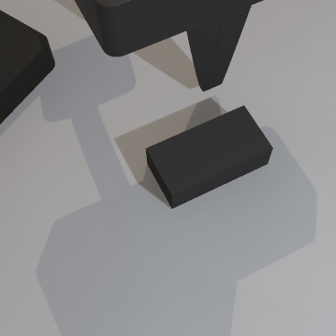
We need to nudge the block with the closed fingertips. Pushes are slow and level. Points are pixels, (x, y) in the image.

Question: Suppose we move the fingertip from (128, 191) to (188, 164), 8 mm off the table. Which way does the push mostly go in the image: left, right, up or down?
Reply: right

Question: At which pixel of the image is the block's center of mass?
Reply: (208, 156)

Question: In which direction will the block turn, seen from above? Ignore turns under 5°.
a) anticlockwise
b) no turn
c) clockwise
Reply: b
